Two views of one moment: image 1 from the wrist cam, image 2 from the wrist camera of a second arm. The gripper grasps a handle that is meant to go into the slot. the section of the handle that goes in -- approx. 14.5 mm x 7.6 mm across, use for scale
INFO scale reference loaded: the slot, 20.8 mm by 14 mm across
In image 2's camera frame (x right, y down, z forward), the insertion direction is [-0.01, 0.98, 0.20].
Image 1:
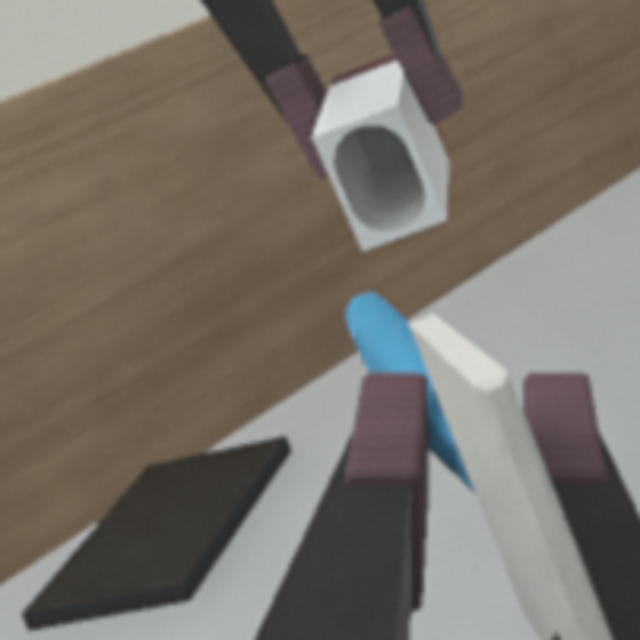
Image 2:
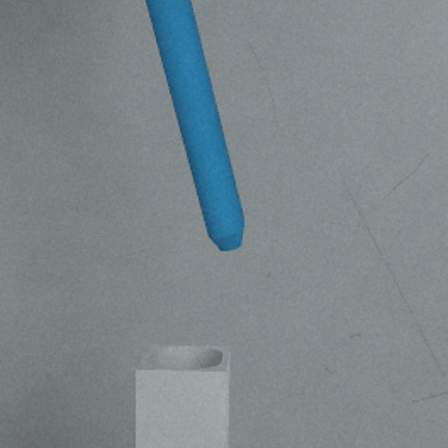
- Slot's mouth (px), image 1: [379, 179]
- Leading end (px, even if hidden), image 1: [373, 331]
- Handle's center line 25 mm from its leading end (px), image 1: [388, 350]
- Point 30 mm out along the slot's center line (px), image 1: [369, 237]
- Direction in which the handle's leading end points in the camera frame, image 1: [-0.16, 0.00, 0.99]
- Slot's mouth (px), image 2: [186, 357]
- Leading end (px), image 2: [231, 244]
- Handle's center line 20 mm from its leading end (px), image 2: [207, 151]
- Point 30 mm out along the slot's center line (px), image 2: [187, 199]
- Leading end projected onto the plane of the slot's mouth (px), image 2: [229, 339]
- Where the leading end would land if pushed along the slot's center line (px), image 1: [380, 286]

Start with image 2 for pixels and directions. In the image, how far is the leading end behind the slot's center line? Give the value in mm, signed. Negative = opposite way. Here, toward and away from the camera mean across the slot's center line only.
19

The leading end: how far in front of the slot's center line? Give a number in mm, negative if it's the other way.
-19

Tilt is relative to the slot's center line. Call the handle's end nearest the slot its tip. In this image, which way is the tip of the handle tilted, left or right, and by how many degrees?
Right, 15 degrees

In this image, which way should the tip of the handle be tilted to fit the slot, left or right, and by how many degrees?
Left, 15 degrees

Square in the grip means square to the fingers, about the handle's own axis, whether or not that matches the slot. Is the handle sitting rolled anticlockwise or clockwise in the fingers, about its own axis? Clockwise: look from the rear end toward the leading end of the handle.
Anticlockwise

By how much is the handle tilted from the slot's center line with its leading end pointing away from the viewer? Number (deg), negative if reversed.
12

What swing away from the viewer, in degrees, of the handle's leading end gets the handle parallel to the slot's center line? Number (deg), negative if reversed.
-12

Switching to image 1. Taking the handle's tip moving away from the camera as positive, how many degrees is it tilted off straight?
19°

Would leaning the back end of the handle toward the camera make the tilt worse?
Yes
